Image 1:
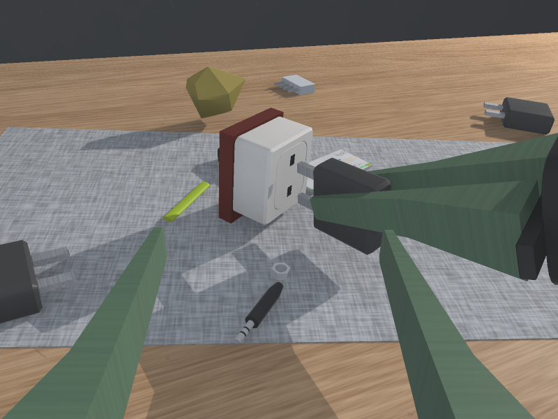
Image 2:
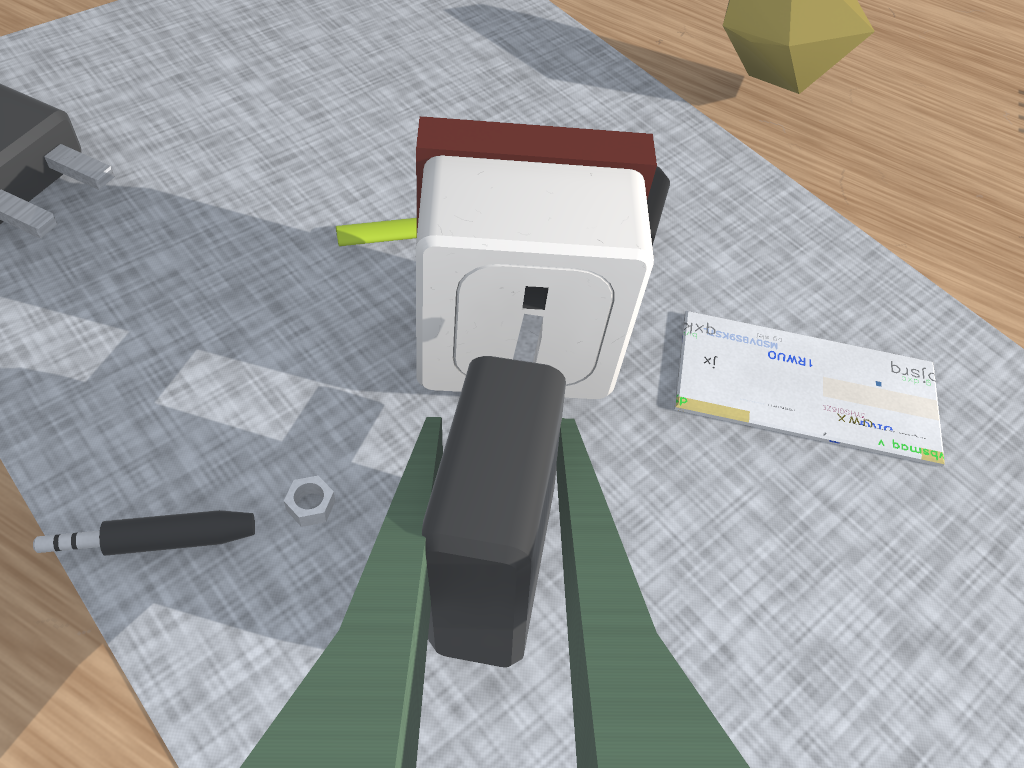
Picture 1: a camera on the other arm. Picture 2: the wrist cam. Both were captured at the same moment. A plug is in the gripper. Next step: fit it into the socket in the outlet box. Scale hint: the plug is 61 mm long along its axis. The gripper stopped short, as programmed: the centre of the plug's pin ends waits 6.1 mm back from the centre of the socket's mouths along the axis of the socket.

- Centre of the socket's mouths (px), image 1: [290, 175]
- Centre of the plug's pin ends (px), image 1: [299, 182]
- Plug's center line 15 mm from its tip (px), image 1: [317, 190]
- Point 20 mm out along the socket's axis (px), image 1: [318, 187]
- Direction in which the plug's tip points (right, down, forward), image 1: [-0.70, -0.36, 0.61]
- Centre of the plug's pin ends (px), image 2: [531, 359]
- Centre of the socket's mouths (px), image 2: [529, 331]
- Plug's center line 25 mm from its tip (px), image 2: [510, 450]
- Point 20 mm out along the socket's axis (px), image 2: [530, 406]
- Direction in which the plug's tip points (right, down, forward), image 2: [0.18, -0.74, 0.65]
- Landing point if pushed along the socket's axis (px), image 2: [531, 338]
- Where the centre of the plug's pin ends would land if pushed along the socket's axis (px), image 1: [290, 179]

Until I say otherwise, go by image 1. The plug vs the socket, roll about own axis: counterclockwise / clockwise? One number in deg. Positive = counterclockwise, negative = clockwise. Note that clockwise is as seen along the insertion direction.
4

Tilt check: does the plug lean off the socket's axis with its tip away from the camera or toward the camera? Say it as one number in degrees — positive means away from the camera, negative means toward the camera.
11

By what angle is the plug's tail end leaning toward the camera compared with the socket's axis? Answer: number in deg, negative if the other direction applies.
11

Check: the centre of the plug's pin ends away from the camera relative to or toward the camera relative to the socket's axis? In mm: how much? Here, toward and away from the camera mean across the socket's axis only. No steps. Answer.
1.8 mm away

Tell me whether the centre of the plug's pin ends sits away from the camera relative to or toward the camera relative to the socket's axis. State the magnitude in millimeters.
1.8 mm away

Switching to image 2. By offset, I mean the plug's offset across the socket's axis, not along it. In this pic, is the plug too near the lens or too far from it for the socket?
Too far

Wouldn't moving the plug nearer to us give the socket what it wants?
Yes
